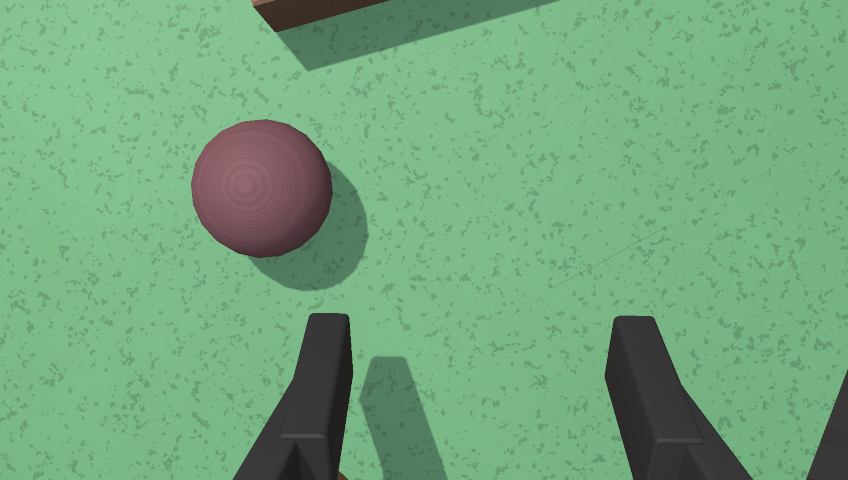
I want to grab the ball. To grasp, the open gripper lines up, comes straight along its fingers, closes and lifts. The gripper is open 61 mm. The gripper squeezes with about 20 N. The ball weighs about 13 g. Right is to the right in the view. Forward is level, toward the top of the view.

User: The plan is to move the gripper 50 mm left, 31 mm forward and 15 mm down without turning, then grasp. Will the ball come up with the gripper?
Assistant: Yes

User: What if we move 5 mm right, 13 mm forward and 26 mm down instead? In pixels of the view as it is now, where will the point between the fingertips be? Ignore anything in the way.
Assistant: (491, 283)

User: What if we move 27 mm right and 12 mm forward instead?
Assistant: (594, 294)

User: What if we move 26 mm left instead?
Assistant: (370, 346)

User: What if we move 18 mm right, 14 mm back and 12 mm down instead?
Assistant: (548, 392)
